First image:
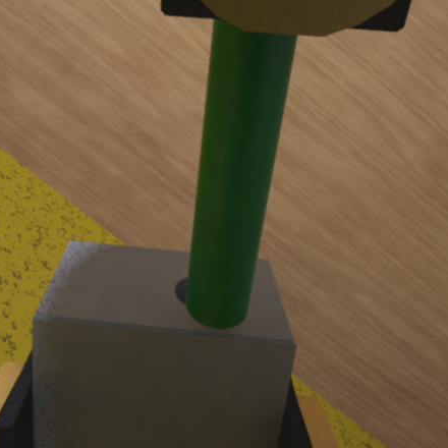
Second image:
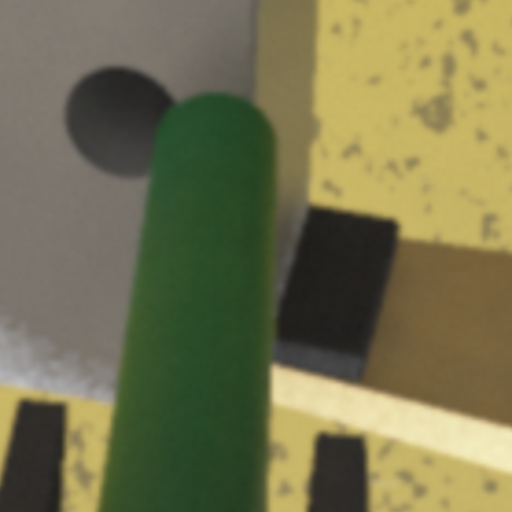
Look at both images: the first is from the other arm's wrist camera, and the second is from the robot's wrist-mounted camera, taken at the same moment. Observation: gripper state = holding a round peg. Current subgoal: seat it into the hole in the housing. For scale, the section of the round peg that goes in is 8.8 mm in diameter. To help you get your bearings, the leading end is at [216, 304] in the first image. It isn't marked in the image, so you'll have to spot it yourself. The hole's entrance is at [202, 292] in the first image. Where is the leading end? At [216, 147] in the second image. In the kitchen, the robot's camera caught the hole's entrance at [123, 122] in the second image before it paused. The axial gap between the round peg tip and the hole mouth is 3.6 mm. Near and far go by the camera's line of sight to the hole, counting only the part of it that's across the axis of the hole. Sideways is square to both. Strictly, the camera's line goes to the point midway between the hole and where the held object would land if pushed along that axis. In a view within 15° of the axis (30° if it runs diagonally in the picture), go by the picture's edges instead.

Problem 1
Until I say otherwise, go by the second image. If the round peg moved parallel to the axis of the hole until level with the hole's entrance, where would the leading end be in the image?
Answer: [227, 122]
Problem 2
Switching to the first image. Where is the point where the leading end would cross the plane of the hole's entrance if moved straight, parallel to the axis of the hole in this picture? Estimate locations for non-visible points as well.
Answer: [213, 325]
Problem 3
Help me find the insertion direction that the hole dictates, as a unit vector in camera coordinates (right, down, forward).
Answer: [-0.07, 0.95, 0.30]
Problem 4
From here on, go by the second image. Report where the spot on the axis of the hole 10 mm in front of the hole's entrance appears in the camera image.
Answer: [84, 196]
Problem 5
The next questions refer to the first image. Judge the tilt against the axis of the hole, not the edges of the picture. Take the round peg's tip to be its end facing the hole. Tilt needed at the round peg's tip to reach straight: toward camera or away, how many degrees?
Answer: Toward, 10°
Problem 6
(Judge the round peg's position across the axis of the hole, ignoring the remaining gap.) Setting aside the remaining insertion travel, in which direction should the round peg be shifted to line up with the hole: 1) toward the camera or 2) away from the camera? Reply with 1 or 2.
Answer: 2
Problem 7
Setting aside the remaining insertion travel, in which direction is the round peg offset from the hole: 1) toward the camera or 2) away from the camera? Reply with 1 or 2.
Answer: 1
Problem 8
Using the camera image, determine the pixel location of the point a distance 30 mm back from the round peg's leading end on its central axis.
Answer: [244, 106]
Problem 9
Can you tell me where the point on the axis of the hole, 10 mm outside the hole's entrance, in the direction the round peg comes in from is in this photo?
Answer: [209, 236]
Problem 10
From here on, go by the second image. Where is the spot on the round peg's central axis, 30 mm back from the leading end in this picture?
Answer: [188, 451]
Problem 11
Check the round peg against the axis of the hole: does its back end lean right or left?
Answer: right
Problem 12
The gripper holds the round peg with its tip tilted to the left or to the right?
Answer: The tip is tilted to the left.
